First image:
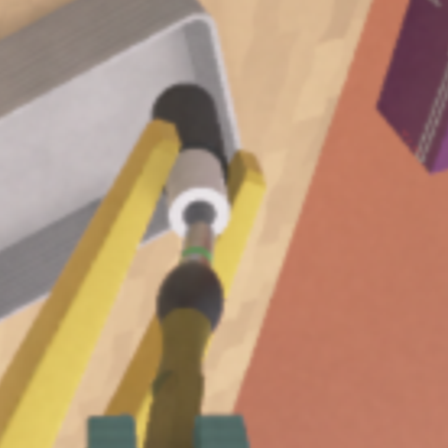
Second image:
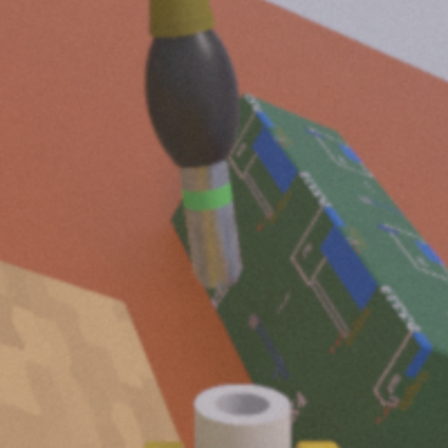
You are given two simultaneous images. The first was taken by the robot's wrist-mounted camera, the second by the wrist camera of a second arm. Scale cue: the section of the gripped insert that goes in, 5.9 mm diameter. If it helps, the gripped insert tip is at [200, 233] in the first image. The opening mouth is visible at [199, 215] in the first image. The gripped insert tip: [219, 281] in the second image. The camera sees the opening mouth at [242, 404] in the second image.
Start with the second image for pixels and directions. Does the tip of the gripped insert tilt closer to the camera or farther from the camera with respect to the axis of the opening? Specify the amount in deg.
Farther, 3°
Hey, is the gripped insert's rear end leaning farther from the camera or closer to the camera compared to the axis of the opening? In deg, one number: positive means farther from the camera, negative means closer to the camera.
-3
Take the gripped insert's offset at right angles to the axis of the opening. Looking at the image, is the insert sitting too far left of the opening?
Yes
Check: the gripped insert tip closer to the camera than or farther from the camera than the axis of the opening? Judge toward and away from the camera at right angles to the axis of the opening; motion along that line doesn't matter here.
Farther
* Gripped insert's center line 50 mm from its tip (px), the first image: [176, 397]
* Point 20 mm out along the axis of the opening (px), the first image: [207, 270]
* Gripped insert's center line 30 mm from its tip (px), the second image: [184, 42]
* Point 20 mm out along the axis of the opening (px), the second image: [242, 241]
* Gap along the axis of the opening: 14.0 mm
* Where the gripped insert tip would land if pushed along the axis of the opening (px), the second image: [219, 392]
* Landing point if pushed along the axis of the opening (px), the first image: [194, 195]
